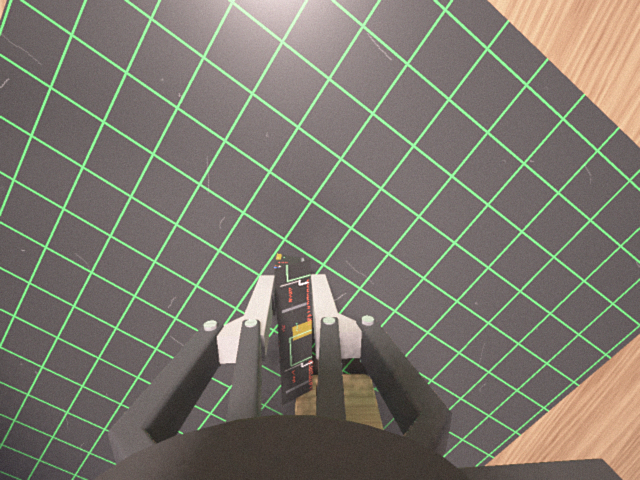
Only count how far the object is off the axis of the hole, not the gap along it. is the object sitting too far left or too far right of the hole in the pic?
too far left
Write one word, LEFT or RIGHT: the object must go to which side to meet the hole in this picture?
RIGHT
